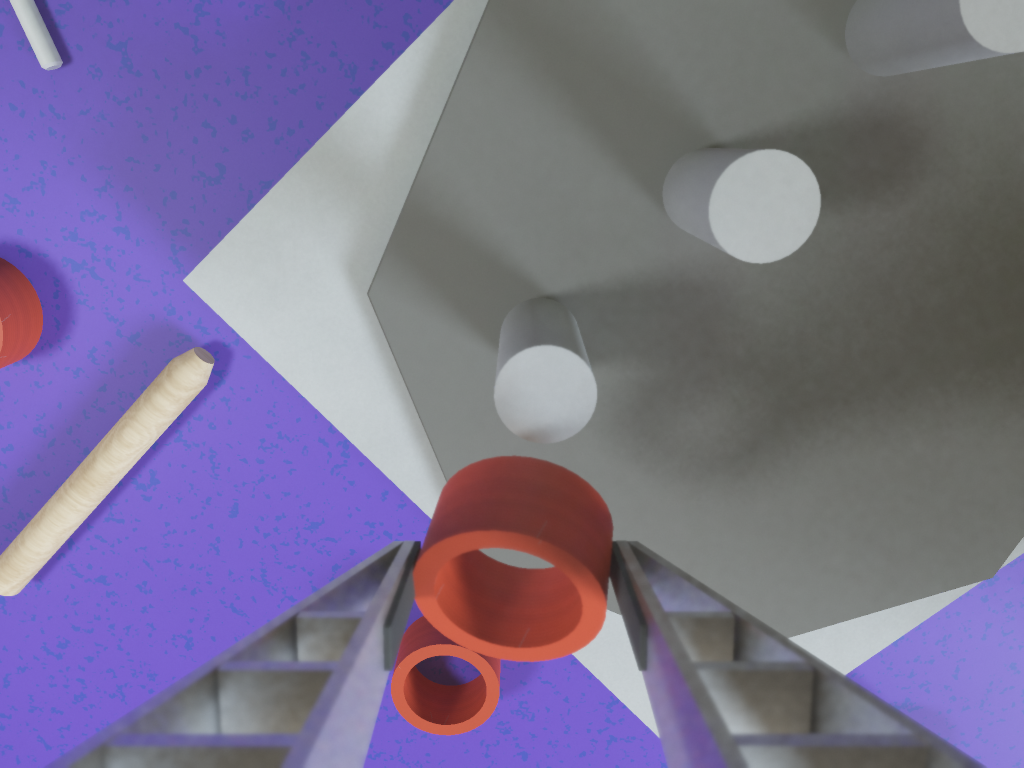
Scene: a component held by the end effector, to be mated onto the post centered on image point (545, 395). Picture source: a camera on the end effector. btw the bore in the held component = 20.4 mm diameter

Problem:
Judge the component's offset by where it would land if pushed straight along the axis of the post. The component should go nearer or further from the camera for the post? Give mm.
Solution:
Nearer, 17.9 mm.
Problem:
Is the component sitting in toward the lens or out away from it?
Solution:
out
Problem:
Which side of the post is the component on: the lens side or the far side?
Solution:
the far side
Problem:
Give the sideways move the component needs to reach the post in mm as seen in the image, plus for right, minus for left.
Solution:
+4.1 mm
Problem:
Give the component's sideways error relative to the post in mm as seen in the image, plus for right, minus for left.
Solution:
-4.1 mm
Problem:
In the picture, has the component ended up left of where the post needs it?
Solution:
Yes
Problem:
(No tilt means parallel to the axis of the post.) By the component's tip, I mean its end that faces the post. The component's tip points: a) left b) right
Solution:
b
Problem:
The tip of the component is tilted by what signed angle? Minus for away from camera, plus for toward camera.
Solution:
+18°
